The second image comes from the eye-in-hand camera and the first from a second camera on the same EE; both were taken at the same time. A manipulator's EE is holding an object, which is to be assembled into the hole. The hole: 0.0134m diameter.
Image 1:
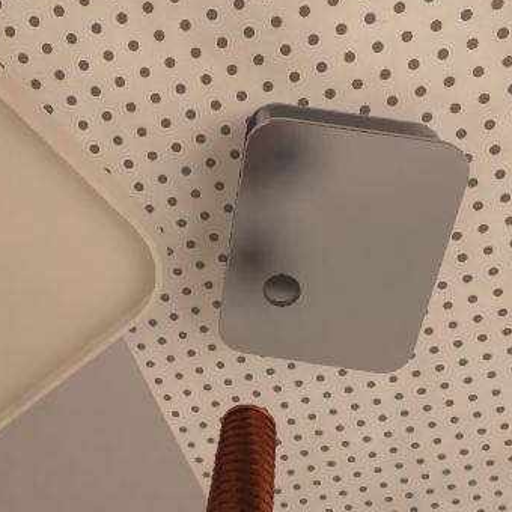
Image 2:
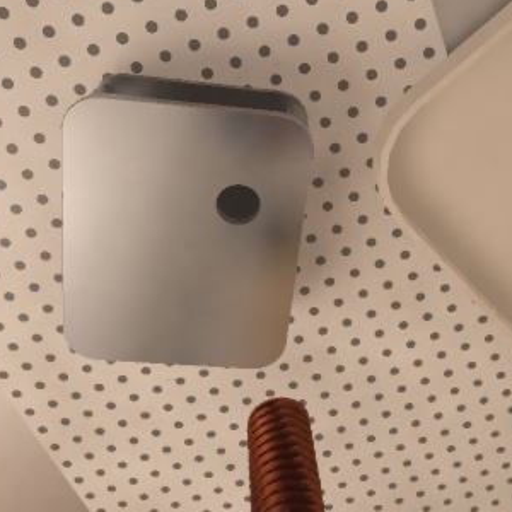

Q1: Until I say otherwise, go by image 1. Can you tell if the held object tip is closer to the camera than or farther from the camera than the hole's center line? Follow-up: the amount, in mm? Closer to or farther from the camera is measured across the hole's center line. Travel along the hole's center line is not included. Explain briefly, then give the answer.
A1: Image 1: leading end at [249, 424], hole at [281, 290]
Image 2: leading end at [277, 420], hole at [238, 204]
Let g be the gap along the axis, d the offset away from image 1's camera, and s the offset to the right in image 1
s ≈ -10.0 mm
In image 1 it looks 27.0 mm out along the axis: 0.55 g + 0.83 d + 0.04 s = 27.0
In image 2 it looks 39.3 mm out along the axis: 0.46 g - 0.87 d + 0.18 s = 39.3
Solving: g = 67.4 mm, d = -11.6 mm
Answer: 11.6 mm closer
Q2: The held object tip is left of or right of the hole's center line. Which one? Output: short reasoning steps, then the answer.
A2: Leading end at [249, 424], hole at [281, 290]
Gap along the axis ≈ 67.8 mm
Pushed straight in, it lands at [251, 262]
Its miss has a component of 28.8 px left
Scale that way ≈ 2.87 px/mm
Offset = 28.8 / 2.87 = 10.0 mm
Answer: Left
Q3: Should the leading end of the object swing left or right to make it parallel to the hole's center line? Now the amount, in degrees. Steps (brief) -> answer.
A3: Leading end at [249, 424]
10 mm back along its center line: [244, 466]
If it were straight, that would be at [248, 466]
The difference has a component of 4.0 px left
At about 5.15 px/mm, that's 4.0 / 5.15 = 0.8 mm
Its tail end leans asin(0.8 / 10) = 5° that way, so its leading end points right
Answer: 5° left
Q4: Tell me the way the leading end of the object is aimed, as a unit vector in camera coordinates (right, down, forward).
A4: [0.14, -0.33, 0.94]
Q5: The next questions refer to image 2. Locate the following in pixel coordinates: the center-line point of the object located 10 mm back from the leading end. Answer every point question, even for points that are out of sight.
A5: [283, 467]
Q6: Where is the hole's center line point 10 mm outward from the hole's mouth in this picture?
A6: [236, 221]
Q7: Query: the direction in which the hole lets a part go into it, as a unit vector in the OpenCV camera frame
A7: [-0.06, -0.32, 0.95]
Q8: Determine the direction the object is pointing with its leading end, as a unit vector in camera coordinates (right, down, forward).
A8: [-0.14, -0.31, 0.94]
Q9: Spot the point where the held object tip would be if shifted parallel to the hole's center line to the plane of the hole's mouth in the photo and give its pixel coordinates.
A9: [275, 236]
